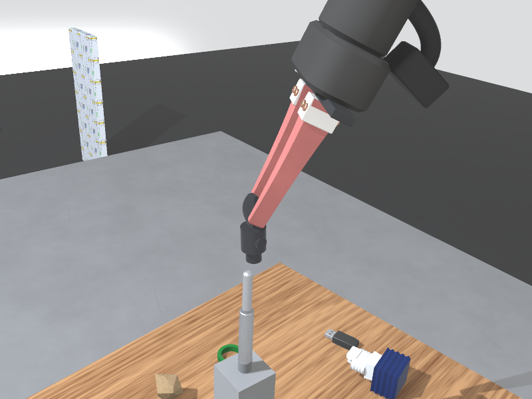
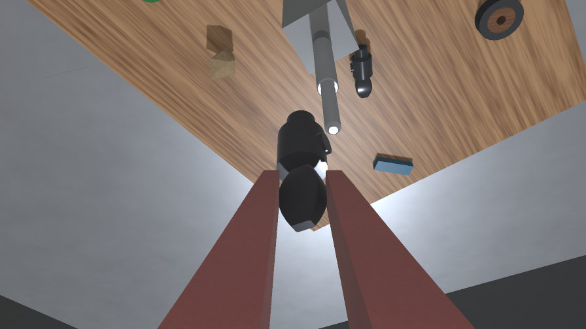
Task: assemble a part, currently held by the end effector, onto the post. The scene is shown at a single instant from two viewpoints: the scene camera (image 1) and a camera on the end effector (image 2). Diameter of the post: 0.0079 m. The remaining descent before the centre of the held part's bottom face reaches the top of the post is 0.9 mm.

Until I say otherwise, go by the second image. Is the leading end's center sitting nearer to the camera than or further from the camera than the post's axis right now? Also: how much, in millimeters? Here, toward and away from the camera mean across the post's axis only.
7.6 mm nearer
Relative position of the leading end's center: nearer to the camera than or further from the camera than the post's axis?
nearer
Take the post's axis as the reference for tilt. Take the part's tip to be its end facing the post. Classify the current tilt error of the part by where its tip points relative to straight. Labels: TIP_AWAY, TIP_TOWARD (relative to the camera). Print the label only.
TIP_TOWARD
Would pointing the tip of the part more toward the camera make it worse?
Yes
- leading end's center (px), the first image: (253, 259)
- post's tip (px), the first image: (248, 271)
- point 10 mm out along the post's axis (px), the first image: (248, 260)
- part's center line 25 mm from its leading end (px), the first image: (253, 232)
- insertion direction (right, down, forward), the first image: [-0.05, 0.90, 0.43]
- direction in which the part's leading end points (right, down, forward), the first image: [0.00, 0.90, 0.44]
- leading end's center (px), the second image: (300, 121)
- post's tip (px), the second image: (333, 130)
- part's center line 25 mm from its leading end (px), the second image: (301, 159)
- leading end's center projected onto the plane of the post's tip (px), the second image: (300, 120)
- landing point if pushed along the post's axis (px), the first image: (253, 260)
